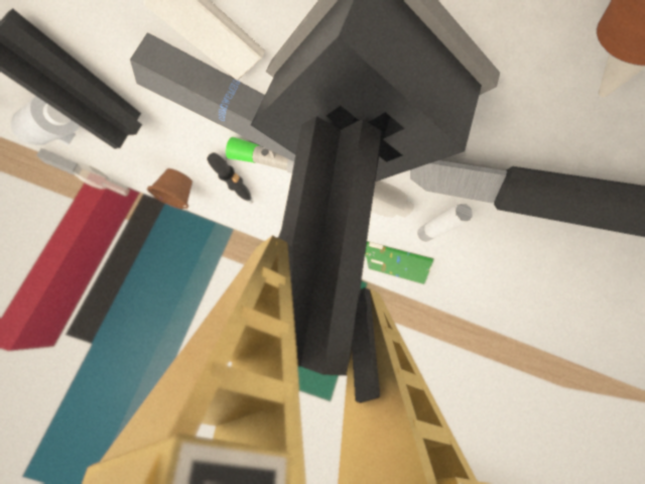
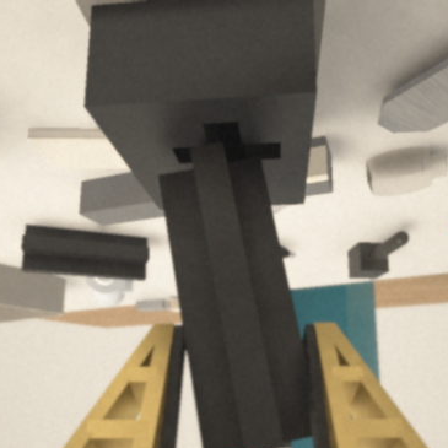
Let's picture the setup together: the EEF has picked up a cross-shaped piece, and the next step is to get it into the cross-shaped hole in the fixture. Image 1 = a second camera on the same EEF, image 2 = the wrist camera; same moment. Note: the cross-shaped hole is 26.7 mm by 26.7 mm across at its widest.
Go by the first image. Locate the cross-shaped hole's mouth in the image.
(365, 136)

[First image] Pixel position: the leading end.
(342, 139)

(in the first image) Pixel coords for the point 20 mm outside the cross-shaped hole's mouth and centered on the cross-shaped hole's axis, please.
(345, 191)

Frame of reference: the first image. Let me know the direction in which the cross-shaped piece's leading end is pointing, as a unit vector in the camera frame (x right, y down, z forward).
[0.16, -0.96, 0.22]

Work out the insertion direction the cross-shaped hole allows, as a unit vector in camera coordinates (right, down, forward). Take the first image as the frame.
[0.33, -0.90, 0.29]

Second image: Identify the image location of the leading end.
(210, 173)

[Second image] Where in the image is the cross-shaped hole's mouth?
(227, 153)

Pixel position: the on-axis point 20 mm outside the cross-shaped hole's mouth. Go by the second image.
(227, 229)

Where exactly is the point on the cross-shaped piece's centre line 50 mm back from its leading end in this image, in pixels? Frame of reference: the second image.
(247, 364)

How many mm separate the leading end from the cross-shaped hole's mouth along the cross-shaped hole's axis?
2.9 mm

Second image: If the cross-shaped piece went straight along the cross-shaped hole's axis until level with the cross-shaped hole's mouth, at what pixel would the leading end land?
(210, 163)

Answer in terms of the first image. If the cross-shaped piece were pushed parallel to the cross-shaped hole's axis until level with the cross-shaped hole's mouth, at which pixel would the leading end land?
(344, 131)

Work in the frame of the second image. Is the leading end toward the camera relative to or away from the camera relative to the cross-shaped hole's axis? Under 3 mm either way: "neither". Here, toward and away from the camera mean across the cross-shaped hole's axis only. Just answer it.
away

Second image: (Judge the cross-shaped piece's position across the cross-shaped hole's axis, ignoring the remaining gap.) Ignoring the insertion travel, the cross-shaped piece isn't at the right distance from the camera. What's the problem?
It's too far from the camera.

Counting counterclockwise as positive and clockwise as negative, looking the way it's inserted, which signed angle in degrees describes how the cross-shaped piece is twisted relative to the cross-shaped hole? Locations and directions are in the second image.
-5°

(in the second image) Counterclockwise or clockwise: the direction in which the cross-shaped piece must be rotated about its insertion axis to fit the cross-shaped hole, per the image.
counterclockwise

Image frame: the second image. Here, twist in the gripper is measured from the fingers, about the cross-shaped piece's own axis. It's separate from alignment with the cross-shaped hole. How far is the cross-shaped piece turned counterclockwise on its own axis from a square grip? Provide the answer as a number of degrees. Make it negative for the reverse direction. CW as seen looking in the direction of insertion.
0

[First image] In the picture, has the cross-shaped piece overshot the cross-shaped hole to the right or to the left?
It has overshot to the left.

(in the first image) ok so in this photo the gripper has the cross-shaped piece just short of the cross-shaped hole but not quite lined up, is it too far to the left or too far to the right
too far to the left
